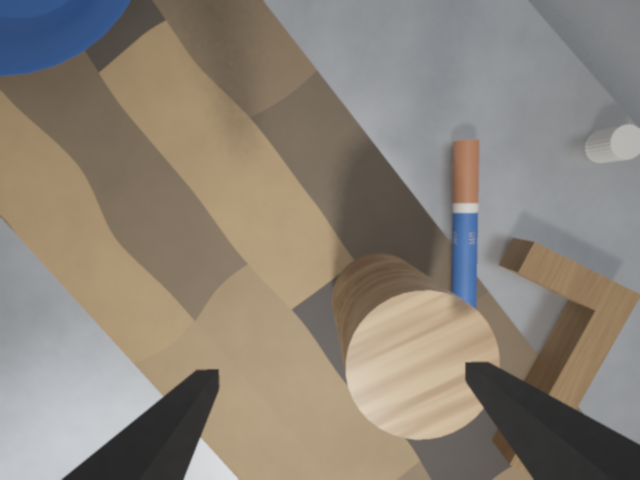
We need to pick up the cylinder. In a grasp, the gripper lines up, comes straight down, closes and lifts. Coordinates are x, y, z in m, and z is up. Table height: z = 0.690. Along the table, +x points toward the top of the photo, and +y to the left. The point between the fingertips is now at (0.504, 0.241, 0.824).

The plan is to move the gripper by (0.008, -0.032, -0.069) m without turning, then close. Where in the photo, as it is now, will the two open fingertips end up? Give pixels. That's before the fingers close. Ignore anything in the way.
(311, 303) and (476, 298)

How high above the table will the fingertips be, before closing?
0.066 m

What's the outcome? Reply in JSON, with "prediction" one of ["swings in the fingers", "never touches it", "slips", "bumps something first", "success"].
{"prediction": "success"}
